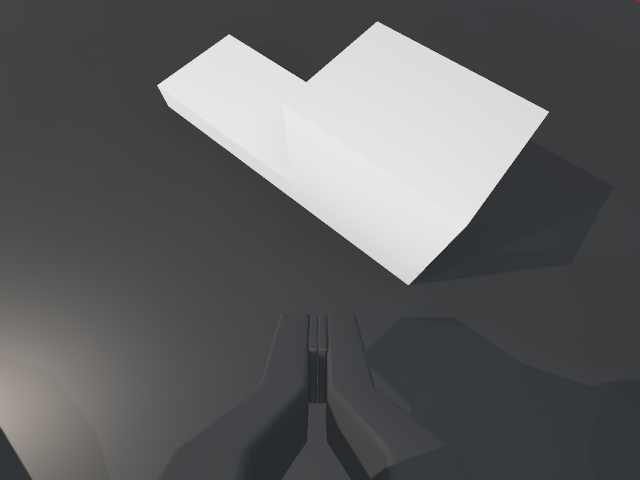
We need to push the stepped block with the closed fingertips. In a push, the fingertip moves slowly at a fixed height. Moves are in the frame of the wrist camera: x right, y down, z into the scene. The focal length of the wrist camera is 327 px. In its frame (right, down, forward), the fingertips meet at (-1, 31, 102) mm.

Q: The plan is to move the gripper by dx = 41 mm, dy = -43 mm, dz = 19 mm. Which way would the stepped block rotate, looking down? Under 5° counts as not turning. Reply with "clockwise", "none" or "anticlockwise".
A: anticlockwise
